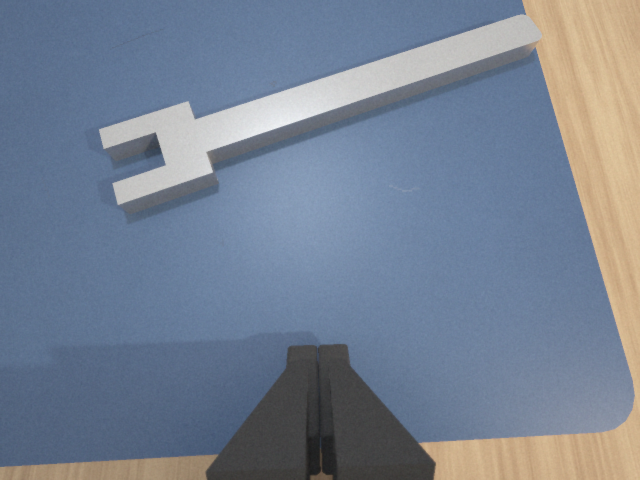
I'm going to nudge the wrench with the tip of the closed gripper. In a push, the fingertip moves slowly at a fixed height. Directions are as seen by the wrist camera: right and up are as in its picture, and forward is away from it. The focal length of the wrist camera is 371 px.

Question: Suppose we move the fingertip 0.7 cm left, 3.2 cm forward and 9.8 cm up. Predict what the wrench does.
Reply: It slides, and turns clockwise by about 20° (seen from above).

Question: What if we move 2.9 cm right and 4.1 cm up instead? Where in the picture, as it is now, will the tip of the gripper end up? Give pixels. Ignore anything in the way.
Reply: (420, 215)
